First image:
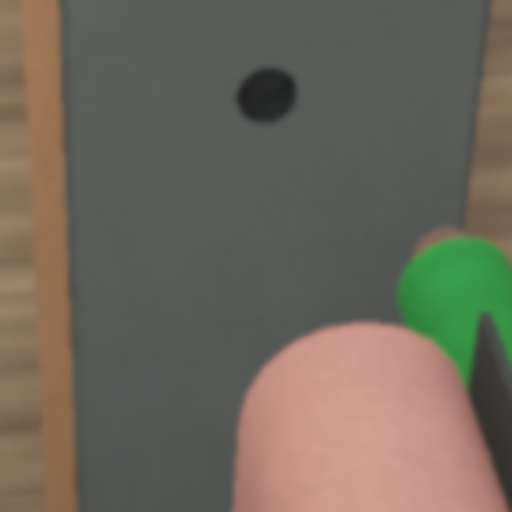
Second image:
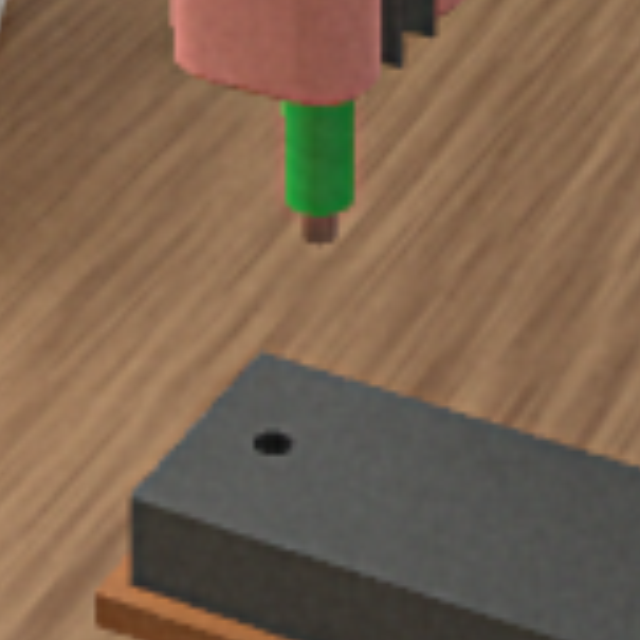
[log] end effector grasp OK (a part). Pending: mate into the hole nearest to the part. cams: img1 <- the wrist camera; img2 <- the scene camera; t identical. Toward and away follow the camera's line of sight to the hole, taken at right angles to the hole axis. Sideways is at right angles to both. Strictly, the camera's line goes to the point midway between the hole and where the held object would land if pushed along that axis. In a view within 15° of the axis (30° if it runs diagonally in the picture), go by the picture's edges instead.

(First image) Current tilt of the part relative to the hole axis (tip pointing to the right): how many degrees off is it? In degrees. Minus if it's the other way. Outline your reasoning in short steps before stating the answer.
Tip at (443, 253)
10 mm back along its center line: (471, 331)
If it were straight, that would be at (470, 337)
The difference has a component of 2.5 px to the right
At about 16.45 px/mm, that's 2.5 / 16.45 = 0.2 mm
Its back end leans asin(0.2 / 10) = 1° that way, so its tip points to the left
Final answer: -1
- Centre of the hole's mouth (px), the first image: (267, 96)
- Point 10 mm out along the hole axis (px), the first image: (281, 160)
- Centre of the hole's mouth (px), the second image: (272, 443)
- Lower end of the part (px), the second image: (320, 235)
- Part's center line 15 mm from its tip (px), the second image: (319, 117)
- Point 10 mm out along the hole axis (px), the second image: (274, 370)
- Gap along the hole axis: 22.7 mm
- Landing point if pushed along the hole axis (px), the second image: (314, 402)
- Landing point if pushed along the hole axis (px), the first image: (390, 96)
